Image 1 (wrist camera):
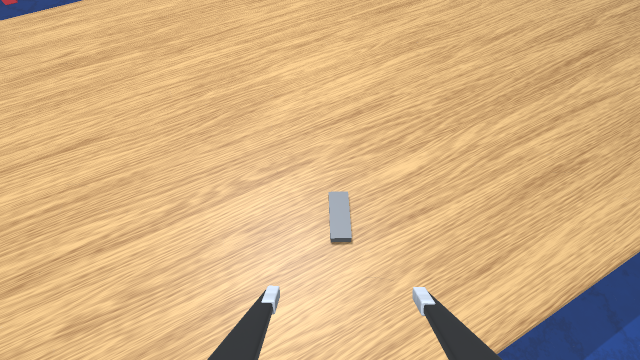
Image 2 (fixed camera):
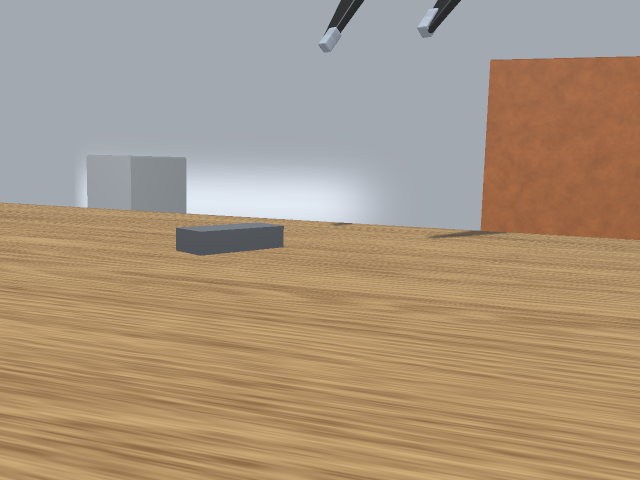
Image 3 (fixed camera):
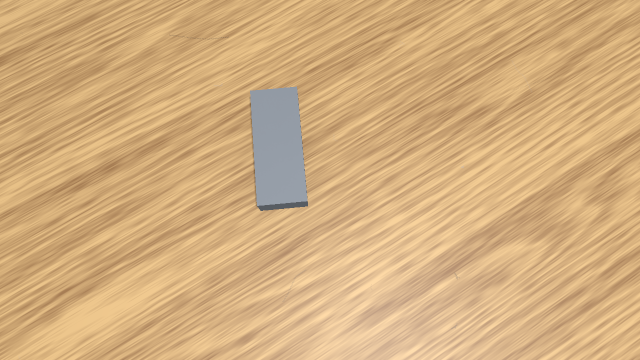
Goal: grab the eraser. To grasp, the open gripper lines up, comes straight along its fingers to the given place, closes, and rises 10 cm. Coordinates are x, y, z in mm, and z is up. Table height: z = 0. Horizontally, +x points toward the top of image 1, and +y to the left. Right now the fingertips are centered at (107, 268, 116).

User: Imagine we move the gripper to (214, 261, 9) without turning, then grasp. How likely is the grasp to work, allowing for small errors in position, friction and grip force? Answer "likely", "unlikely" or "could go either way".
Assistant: likely

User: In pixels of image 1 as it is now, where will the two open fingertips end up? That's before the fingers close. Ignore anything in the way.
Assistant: (308, 204) and (377, 204)
